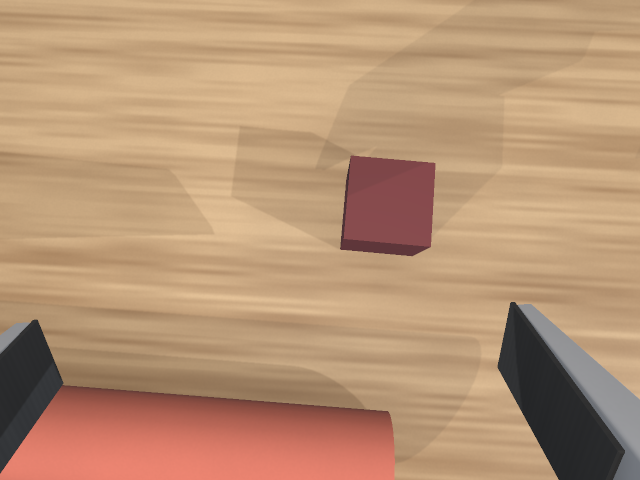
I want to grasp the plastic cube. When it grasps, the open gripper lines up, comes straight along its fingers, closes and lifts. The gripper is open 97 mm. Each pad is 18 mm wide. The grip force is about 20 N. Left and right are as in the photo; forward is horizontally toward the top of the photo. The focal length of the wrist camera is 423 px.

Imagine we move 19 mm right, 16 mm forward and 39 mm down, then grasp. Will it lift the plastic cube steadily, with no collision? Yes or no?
No
